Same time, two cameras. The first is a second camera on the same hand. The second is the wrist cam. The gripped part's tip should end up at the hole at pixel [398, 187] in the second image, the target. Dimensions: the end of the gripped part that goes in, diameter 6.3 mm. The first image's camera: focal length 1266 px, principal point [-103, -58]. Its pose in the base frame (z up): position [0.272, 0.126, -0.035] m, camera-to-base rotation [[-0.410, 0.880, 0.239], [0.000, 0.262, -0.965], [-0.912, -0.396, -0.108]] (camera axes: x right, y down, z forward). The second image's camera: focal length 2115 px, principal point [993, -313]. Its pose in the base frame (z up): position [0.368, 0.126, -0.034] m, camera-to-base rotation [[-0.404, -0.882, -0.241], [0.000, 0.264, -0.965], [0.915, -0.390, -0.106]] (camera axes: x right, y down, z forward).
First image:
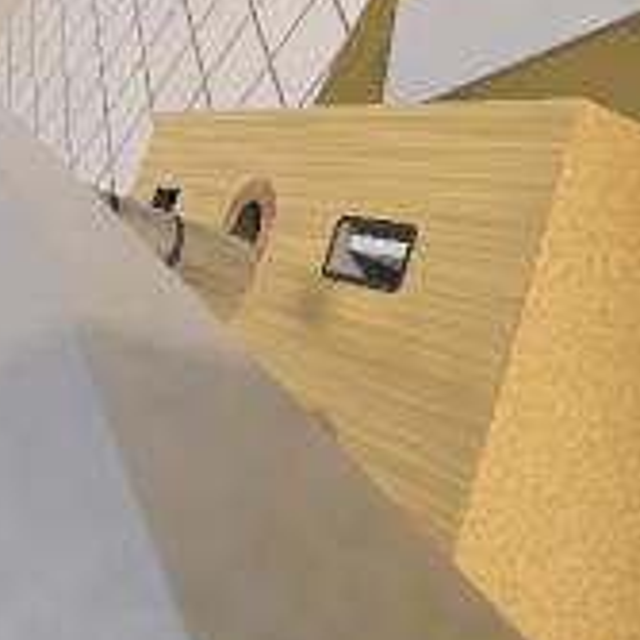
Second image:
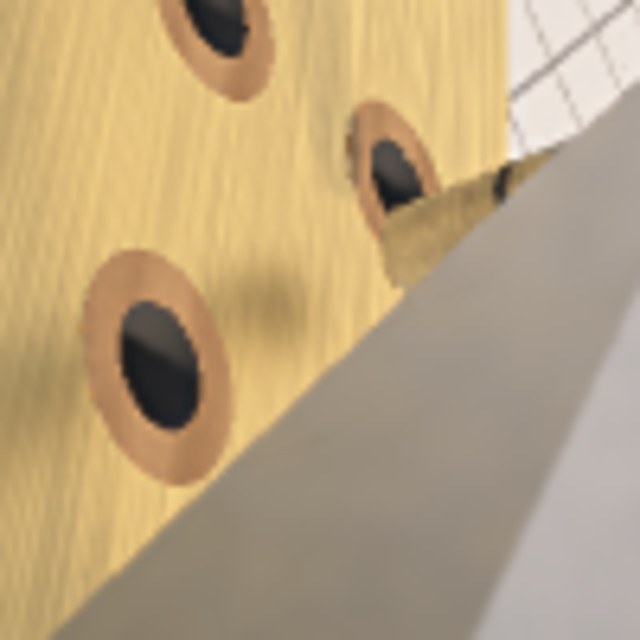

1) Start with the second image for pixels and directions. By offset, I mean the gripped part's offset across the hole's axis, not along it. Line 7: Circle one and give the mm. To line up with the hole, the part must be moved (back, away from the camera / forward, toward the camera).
Back, away from the camera, 11.3 mm
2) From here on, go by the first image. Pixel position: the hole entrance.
[245, 230]
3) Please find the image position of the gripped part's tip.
[244, 272]
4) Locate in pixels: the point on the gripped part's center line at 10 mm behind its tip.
[160, 242]
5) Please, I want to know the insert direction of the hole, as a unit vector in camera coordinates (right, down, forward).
[0.91, 0.40, 0.11]
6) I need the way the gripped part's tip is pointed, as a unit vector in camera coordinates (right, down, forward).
[0.92, 0.35, 0.17]
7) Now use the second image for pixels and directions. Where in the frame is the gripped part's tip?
[400, 261]
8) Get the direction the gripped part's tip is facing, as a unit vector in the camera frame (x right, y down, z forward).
[-0.90, 0.40, 0.18]
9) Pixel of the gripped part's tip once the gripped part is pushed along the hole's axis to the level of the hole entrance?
[347, 283]
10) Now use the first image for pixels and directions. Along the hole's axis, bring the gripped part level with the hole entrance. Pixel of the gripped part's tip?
[276, 285]
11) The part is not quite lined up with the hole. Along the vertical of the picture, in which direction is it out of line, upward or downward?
Downward
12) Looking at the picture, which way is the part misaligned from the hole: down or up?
Down
